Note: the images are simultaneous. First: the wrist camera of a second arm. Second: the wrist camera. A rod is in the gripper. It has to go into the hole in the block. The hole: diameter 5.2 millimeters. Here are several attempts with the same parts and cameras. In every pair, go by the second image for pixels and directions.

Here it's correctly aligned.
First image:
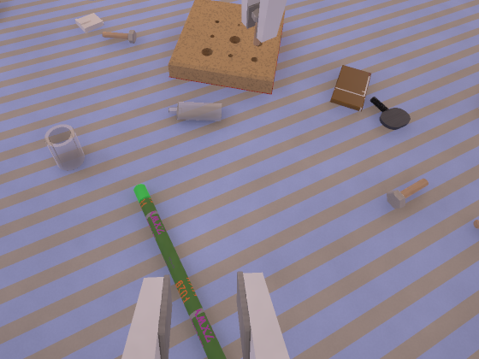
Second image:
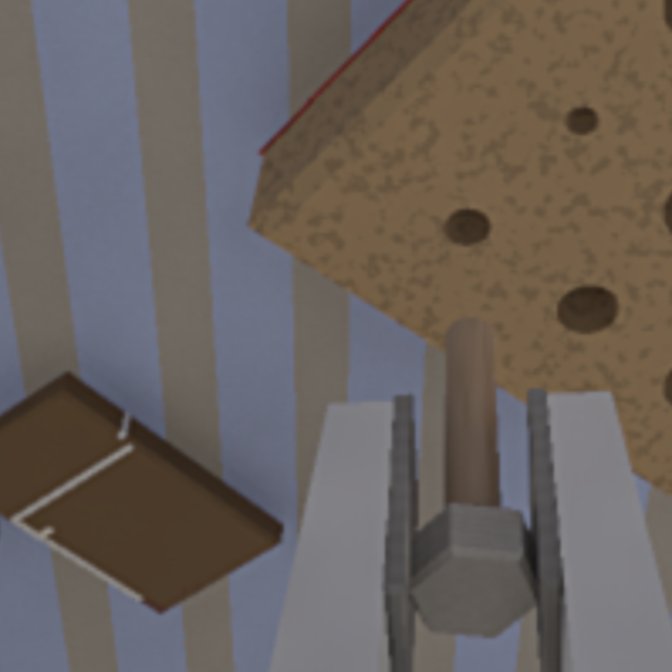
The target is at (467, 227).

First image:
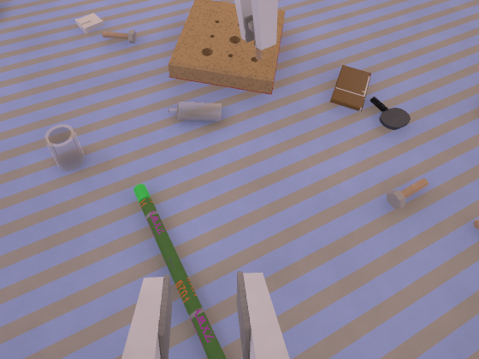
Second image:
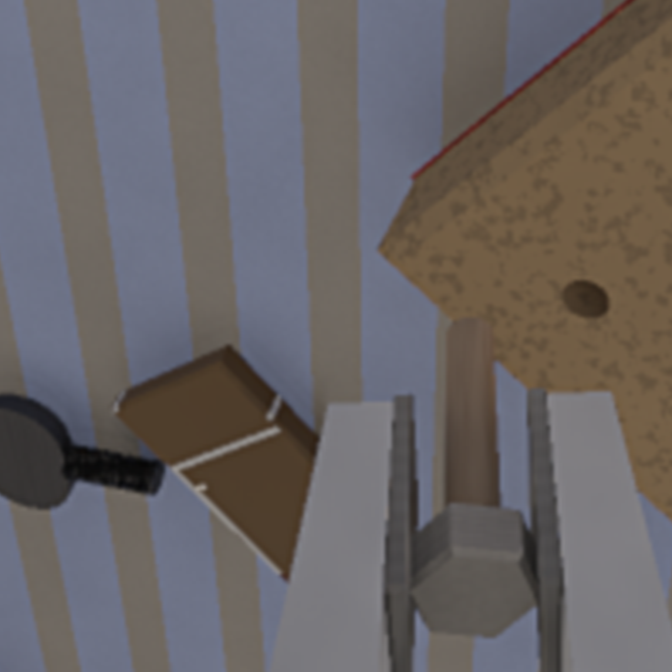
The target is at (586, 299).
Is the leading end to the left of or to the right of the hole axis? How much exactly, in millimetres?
Left, 10.2 mm

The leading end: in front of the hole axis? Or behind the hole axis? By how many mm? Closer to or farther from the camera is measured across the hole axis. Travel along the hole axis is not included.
In front, 0.9 mm

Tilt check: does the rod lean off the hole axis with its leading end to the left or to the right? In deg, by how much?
Left, 17°

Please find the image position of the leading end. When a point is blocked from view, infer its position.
(469, 330)

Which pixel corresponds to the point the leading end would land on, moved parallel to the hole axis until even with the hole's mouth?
(499, 257)

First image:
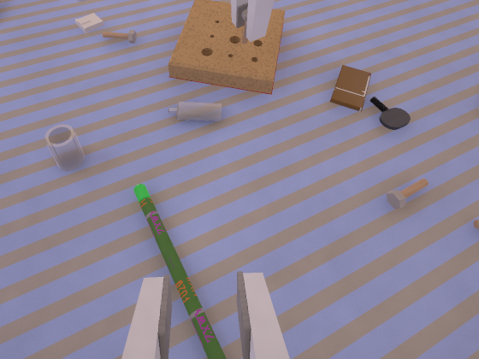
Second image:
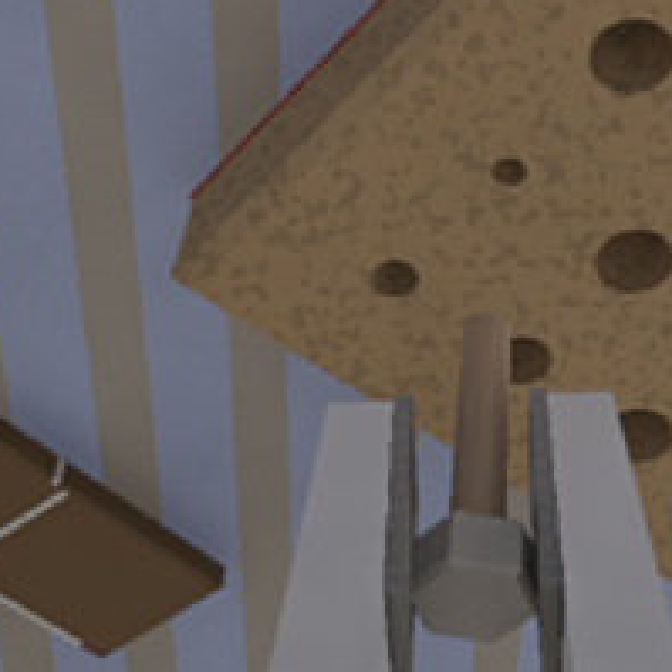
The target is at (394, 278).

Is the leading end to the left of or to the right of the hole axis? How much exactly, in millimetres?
Right, 9.6 mm

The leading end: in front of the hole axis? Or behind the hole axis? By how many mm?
In front, 4.4 mm

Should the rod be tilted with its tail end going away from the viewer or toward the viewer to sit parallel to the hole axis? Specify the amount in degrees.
Toward, 4°

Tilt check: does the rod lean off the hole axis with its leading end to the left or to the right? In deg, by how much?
Right, 4°

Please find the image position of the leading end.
(486, 324)

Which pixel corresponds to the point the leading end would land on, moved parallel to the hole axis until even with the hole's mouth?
(483, 246)

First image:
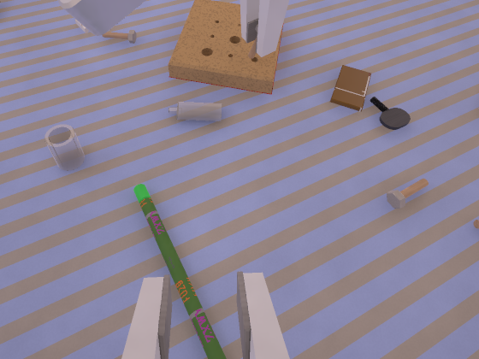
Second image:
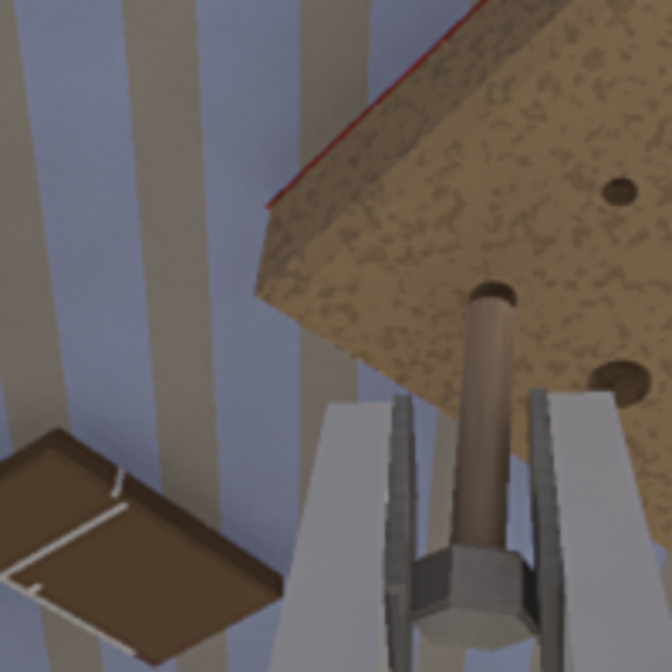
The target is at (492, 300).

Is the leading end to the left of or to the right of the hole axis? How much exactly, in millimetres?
Left, 0.1 mm

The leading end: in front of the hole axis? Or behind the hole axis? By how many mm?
In front, 4.1 mm

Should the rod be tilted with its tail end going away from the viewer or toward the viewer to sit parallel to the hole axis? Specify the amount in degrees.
Toward, 16°

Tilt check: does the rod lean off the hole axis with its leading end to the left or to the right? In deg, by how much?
Right, 5°

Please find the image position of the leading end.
(491, 306)

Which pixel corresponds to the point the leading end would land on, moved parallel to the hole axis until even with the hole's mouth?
(490, 270)

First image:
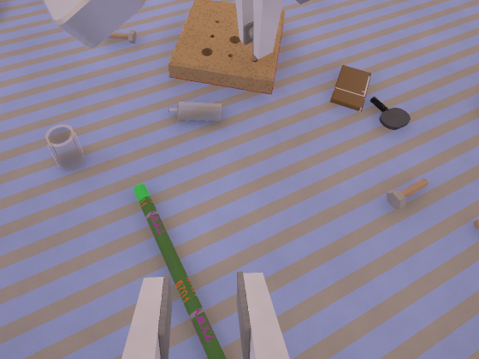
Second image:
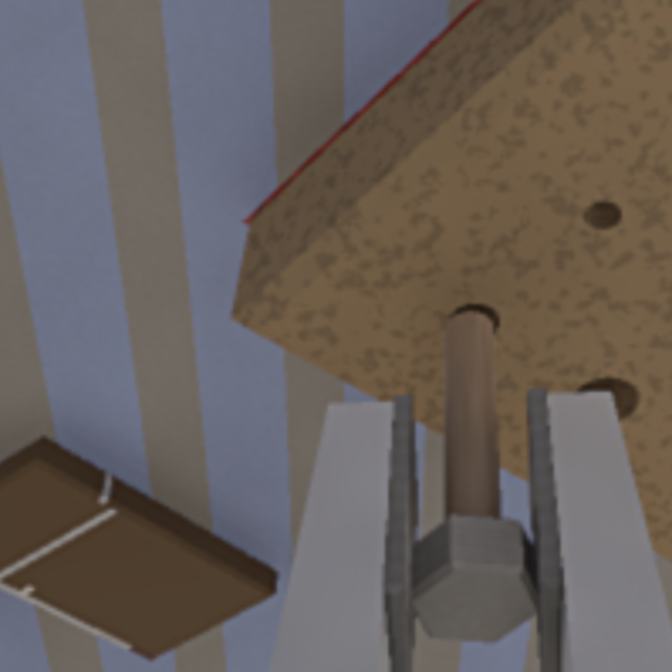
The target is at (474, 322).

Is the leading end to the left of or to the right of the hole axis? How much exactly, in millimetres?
Left, 0.5 mm

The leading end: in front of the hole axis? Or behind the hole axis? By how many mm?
In front, 1.2 mm

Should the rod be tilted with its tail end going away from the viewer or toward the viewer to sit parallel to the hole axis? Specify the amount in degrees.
0°

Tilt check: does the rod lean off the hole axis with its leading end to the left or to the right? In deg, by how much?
0°

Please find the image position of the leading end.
(469, 324)

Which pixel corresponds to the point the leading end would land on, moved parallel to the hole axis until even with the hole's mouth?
(468, 314)
